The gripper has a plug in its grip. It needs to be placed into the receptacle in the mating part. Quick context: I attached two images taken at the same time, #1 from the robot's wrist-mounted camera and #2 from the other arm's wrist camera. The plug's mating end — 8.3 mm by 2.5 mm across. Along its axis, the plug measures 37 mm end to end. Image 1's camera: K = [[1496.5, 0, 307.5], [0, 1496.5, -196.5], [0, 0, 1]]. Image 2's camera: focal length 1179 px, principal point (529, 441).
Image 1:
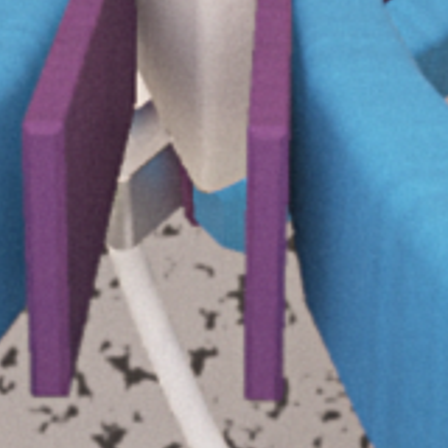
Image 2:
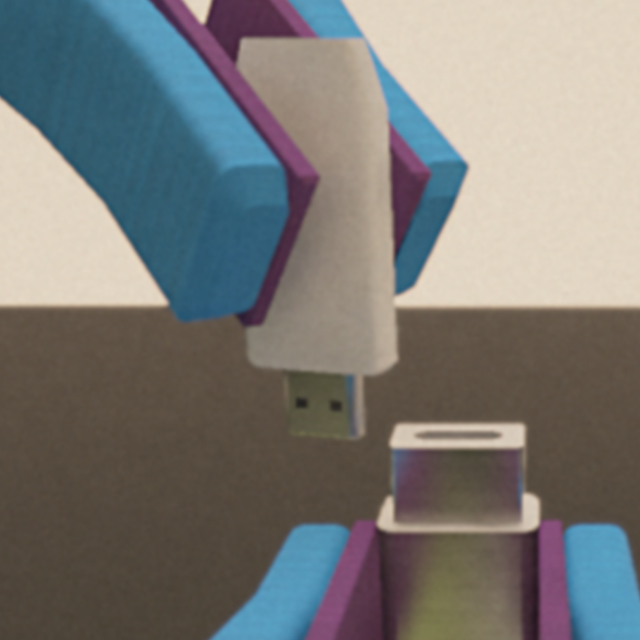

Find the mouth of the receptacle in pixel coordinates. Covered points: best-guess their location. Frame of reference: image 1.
(97, 56)

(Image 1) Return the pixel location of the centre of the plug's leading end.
(192, 152)

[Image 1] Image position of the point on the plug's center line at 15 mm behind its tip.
(193, 67)

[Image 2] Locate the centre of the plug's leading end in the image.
(326, 433)

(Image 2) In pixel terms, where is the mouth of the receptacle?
(458, 435)

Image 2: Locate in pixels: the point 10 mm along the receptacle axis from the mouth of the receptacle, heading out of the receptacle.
(456, 336)

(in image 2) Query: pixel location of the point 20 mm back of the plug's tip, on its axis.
(314, 230)

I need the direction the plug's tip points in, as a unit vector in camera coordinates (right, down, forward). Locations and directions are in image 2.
[0.00, 0.95, 0.31]

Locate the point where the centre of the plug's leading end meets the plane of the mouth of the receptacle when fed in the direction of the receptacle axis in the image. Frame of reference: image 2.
(326, 434)

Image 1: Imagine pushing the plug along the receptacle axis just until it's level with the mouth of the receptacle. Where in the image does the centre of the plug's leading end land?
(192, 153)

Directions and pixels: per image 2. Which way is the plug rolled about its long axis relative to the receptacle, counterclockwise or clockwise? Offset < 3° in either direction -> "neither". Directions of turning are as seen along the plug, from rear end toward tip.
clockwise

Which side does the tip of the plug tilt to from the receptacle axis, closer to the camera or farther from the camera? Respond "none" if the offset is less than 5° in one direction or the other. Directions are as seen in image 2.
none

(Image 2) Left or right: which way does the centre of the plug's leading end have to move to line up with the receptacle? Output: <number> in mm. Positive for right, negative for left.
13.0

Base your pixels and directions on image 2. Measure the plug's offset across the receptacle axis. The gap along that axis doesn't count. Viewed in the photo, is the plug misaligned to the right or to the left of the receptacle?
Left

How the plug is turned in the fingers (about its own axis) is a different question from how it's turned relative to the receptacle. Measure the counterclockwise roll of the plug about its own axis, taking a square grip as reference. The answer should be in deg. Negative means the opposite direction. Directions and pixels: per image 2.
28

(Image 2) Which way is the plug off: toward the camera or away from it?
Away from the camera, 1.7 mm.
